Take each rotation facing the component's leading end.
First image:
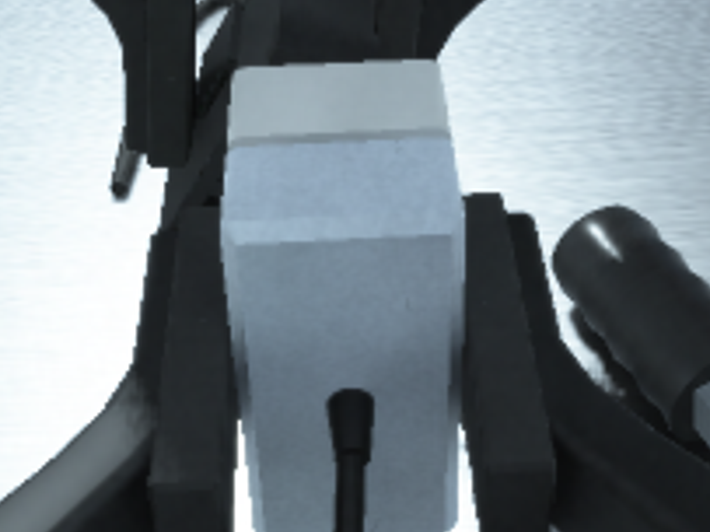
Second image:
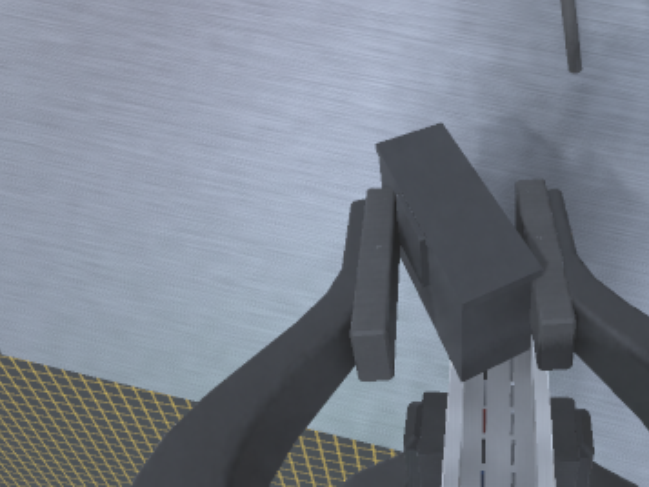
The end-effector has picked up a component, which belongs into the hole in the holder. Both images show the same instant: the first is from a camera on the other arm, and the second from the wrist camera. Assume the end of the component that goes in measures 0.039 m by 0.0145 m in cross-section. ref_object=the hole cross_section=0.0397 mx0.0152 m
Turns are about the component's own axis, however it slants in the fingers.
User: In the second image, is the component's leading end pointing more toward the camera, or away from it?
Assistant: away
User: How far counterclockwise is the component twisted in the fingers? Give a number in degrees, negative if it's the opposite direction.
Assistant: -23
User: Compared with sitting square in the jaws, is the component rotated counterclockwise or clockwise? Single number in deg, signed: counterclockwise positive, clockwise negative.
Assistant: -23
